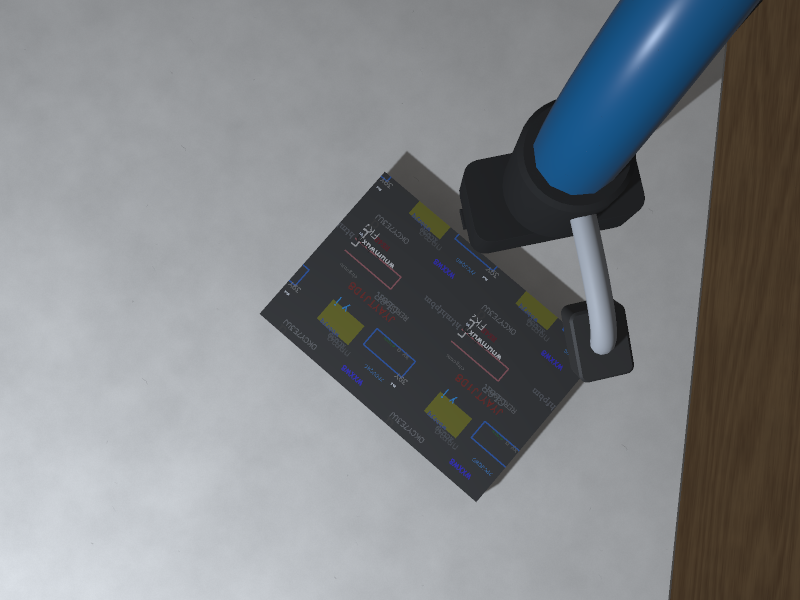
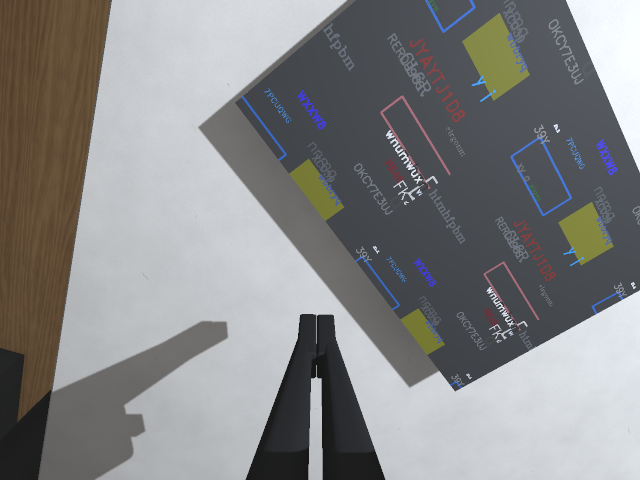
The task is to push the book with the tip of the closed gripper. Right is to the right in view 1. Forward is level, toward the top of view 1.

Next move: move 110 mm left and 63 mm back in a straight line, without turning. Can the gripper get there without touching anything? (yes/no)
yes
